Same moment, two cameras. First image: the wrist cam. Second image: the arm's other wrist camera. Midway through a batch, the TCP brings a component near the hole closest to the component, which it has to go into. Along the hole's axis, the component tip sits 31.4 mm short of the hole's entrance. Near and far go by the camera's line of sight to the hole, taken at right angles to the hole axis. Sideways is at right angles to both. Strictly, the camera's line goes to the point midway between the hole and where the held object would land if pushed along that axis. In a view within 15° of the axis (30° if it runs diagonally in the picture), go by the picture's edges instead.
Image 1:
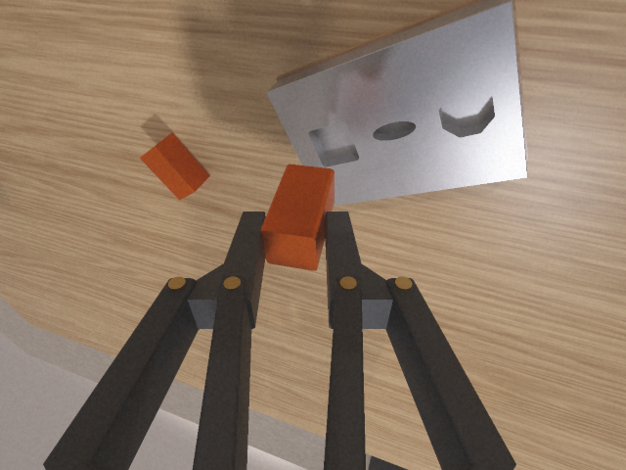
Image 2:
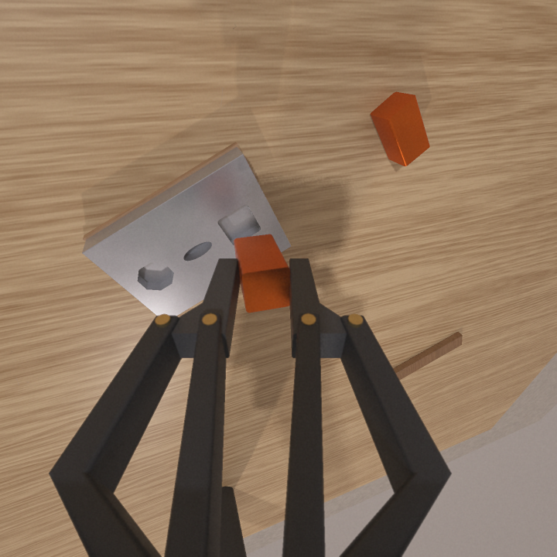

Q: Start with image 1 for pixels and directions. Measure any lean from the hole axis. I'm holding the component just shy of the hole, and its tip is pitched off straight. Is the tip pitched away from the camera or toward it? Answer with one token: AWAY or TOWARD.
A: TOWARD
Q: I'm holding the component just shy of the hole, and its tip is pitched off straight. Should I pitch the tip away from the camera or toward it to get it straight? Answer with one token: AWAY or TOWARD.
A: AWAY
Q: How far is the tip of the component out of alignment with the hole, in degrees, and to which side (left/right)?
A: 8.7 degrees, left
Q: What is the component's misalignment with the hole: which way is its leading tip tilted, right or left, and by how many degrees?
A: Left, 8.7 degrees
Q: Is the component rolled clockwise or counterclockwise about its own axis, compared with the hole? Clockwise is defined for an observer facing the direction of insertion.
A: clockwise
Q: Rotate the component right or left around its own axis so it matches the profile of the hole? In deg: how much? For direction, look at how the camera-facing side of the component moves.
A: left, 24.4°
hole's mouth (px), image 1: [333, 145]
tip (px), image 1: [311, 184]
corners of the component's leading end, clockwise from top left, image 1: [286, 163], [334, 169], [334, 204], [290, 198]
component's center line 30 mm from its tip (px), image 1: [292, 243]
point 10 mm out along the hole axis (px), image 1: [327, 157]
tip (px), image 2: [254, 253]
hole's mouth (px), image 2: [239, 225]
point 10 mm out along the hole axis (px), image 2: [244, 233]
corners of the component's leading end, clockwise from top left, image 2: [233, 238], [272, 233], [274, 267], [237, 273]
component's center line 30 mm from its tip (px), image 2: [265, 285]
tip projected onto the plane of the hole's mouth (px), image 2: [239, 225]
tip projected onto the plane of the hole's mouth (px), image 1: [334, 145]
